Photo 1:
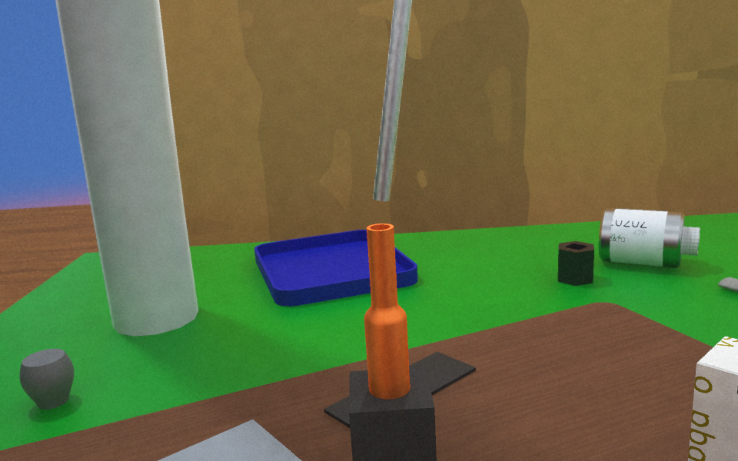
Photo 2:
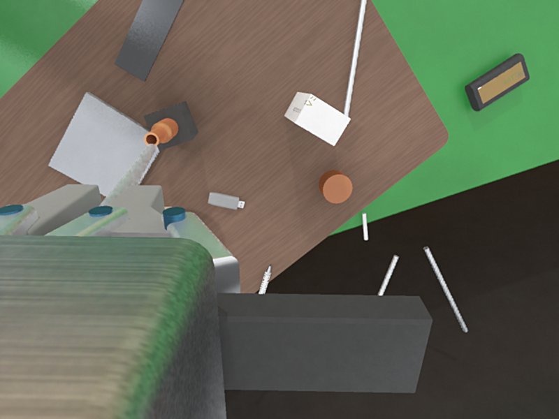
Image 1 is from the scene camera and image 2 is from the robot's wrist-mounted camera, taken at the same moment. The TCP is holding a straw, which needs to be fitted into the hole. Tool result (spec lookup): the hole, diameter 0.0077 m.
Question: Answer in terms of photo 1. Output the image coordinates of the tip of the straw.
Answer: (381, 199)
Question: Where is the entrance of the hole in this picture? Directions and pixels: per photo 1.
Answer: (380, 227)
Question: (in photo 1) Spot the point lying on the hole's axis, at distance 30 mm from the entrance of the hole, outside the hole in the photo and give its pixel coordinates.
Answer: (375, 148)
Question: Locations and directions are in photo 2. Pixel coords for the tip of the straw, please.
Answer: (151, 148)
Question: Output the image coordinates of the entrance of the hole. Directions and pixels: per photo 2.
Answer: (151, 139)
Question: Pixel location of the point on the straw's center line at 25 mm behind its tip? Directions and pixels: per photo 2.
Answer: (148, 152)
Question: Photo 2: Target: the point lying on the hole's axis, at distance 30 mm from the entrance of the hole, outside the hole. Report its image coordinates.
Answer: (140, 147)
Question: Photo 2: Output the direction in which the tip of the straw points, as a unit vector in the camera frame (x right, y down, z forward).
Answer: [-0.27, -0.28, 0.92]
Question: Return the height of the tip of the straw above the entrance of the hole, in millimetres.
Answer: 12
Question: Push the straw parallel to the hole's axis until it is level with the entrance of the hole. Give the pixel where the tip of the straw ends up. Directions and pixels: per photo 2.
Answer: (155, 145)
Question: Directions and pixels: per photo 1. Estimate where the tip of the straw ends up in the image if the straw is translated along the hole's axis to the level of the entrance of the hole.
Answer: (382, 230)
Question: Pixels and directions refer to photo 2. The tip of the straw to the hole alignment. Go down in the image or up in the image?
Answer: Up
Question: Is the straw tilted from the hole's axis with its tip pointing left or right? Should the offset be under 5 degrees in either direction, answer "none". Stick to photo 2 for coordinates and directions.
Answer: Left
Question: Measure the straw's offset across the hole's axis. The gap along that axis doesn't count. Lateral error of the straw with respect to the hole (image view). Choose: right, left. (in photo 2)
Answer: Right
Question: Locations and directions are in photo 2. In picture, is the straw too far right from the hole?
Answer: Yes
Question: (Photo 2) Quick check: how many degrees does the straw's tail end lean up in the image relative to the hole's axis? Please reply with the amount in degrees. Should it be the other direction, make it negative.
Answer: 3.5
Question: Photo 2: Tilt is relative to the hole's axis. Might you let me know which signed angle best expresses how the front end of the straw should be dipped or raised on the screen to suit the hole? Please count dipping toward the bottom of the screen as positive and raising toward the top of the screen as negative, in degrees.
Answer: -3.5°
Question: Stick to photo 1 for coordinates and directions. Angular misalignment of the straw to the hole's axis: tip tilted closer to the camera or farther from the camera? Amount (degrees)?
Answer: 1.0 degrees closer
